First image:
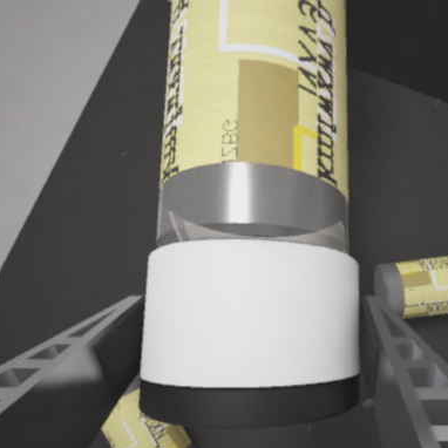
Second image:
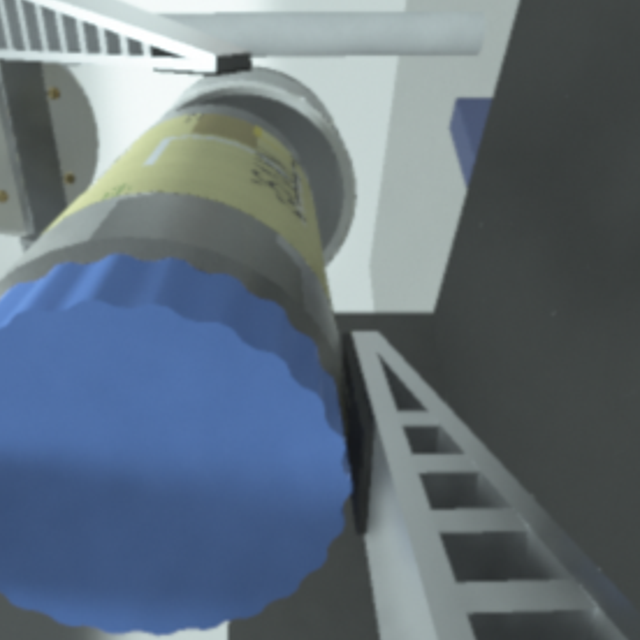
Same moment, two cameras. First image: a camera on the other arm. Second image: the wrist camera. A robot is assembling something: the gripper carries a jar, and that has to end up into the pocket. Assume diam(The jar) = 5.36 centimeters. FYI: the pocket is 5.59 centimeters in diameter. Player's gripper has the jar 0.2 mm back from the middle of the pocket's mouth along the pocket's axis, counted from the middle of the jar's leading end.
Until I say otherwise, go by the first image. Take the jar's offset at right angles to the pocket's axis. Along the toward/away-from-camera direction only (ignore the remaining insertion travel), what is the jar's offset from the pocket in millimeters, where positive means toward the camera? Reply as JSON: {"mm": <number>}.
{"mm": 8.2}
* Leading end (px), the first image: (257, 260)
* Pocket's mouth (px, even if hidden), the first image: (259, 267)
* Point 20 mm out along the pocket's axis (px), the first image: (260, 207)
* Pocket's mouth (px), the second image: (246, 199)
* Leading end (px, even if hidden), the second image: (216, 203)
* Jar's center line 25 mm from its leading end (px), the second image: (208, 233)
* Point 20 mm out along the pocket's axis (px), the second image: (242, 222)
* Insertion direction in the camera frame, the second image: [-0.03, -0.48, 0.88]
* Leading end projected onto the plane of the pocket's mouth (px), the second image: (217, 203)
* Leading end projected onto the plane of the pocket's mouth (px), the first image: (257, 261)

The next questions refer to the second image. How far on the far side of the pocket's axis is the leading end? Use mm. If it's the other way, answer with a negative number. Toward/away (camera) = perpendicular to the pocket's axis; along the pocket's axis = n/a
2.9

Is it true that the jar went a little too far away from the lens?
Yes

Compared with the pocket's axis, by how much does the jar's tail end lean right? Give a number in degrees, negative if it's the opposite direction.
0

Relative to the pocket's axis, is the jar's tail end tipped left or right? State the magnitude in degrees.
0°

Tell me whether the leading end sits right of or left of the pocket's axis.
Left
